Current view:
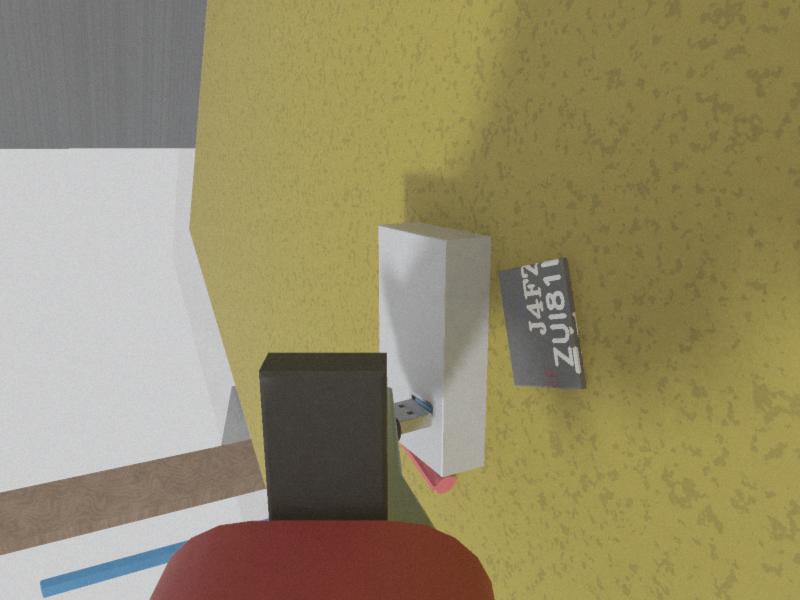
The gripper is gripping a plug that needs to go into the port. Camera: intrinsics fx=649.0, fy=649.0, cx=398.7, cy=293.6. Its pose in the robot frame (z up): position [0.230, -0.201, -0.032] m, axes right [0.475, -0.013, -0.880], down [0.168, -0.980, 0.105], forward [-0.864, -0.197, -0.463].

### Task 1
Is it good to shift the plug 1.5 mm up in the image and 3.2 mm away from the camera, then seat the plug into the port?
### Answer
No. Swing the plug's tail end 2 degrees up in the image, pivoting on its tip. Twist it 3 degrees counterclockwise, as seen from its tail end. Then make that move, and guide it straight in.
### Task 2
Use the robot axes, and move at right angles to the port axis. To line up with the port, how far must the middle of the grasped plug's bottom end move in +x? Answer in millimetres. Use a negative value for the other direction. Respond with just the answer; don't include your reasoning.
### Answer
-3.6
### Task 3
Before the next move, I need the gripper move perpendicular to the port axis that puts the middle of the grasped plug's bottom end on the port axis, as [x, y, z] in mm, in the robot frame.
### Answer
[-3.6, 0.0, 0.0]
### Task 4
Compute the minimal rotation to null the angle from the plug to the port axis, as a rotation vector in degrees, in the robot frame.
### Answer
[-2, -1, 0]
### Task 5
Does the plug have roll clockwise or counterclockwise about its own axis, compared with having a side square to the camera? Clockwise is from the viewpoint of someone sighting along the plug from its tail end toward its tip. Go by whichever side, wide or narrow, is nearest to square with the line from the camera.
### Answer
Clockwise
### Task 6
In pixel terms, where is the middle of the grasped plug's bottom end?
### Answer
(421, 412)
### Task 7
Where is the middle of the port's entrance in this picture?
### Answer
(421, 407)
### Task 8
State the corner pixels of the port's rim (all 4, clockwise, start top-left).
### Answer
(411, 393), (431, 406), (431, 421), (411, 407)
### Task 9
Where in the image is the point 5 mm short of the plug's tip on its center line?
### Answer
(407, 415)
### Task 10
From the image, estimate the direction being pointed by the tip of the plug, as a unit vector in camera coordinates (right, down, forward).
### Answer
[0.87, -0.14, 0.47]
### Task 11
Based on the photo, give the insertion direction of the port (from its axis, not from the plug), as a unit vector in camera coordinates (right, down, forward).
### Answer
[0.88, -0.11, 0.46]
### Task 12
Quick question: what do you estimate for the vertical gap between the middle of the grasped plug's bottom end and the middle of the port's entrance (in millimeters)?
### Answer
1.8 mm
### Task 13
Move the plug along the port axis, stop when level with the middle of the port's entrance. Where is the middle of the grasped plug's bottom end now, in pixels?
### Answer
(426, 410)
